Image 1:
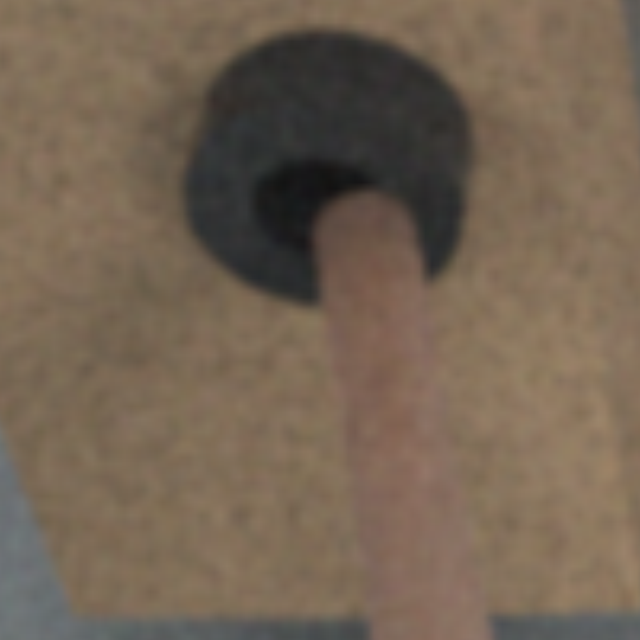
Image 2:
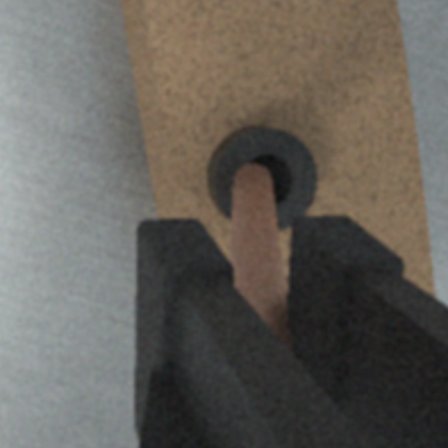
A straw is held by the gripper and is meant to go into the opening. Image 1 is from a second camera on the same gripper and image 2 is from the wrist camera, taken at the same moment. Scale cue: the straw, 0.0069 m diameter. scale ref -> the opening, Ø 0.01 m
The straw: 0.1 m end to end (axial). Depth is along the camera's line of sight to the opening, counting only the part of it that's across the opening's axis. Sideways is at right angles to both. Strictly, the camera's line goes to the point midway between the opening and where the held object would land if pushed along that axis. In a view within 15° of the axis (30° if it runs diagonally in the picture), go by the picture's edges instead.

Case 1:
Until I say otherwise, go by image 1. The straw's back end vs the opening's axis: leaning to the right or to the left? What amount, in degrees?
12° right
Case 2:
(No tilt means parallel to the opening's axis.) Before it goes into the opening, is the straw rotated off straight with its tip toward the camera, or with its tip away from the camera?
It's rotated with its tip away from the camera.
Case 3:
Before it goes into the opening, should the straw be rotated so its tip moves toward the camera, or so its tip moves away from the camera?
It should be rotated so its tip moves toward the camera.
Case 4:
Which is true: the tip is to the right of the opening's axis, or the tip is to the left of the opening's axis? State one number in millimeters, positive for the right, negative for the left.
+3.1
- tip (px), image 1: (364, 232)
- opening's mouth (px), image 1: (322, 210)
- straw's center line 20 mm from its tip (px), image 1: (396, 432)
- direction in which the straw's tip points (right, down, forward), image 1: [-0.18, -0.60, 0.78]
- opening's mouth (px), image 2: (267, 181)
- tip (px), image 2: (252, 182)
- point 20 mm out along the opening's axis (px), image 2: (297, 194)
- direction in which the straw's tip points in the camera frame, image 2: [0.13, -0.23, 0.96]
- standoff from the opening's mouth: 1.7 mm
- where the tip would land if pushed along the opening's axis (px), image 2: (250, 181)
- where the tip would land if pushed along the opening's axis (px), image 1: (367, 214)
